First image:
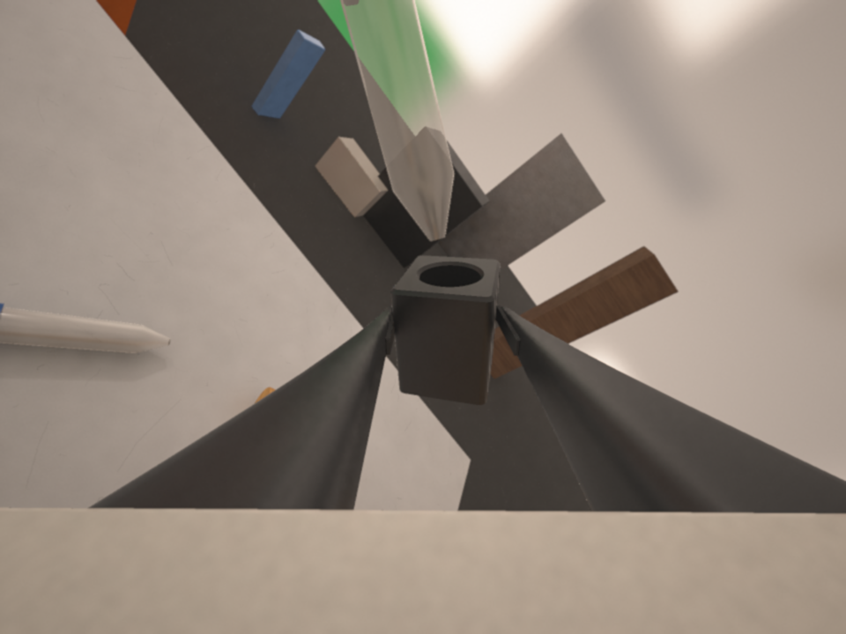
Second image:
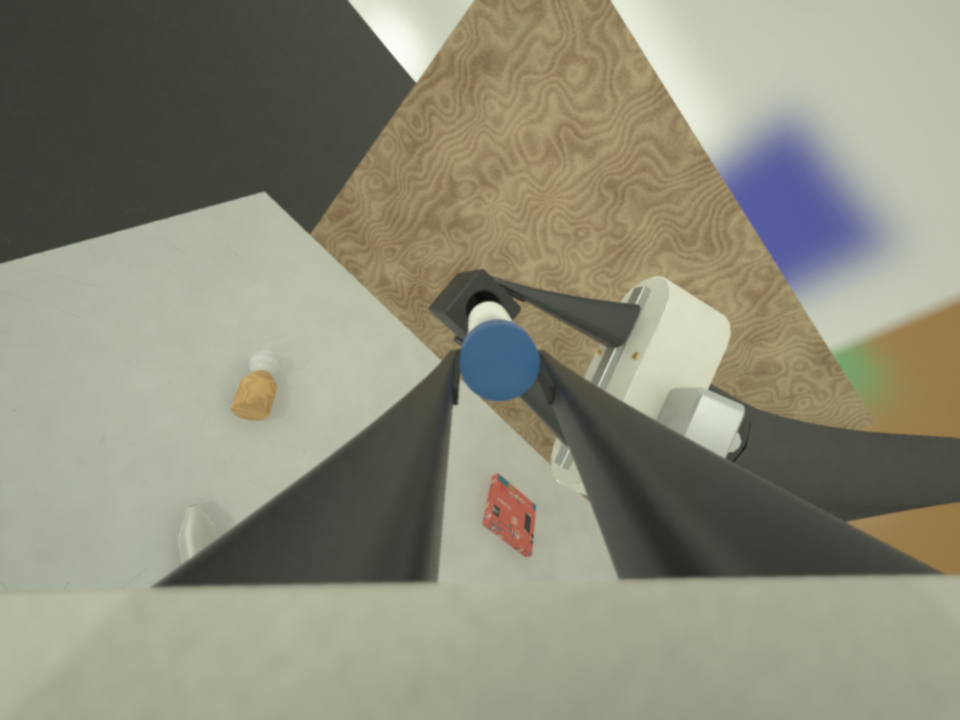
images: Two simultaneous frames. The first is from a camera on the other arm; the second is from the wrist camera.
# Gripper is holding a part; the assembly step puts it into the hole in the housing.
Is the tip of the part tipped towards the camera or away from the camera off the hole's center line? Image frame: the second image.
away
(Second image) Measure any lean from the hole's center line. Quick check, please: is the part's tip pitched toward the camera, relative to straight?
No
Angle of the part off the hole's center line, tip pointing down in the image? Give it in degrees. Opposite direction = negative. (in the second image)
-8.1
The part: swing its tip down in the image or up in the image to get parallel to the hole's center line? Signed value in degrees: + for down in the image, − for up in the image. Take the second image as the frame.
8.1
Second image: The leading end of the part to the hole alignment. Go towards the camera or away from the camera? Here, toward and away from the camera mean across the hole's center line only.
away
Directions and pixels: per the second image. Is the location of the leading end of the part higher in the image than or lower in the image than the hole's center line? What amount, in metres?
lower, 0.0032 m
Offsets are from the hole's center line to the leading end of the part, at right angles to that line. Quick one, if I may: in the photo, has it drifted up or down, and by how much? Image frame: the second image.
Down, 3.2 mm
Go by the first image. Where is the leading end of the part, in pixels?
(437, 238)
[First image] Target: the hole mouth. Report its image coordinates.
(449, 273)
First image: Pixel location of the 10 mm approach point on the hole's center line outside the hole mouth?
(450, 243)
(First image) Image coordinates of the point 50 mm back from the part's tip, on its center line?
(393, 62)
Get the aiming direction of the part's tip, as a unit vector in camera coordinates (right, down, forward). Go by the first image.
[0.26, 0.93, 0.25]
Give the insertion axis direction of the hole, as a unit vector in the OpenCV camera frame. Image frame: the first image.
[0.03, 0.87, 0.50]
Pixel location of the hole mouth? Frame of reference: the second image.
(485, 310)
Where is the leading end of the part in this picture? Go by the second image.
(487, 317)
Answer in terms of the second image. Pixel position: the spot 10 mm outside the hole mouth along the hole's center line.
(492, 311)
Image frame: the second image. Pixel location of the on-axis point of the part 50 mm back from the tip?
(492, 337)
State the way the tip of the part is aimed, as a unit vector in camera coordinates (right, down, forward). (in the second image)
[-0.02, -0.27, 0.96]
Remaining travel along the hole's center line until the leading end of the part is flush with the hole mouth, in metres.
0.0112 m
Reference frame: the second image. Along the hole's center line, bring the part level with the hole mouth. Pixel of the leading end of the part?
(479, 315)
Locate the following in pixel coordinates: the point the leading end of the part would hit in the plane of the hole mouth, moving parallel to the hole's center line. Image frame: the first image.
(437, 271)
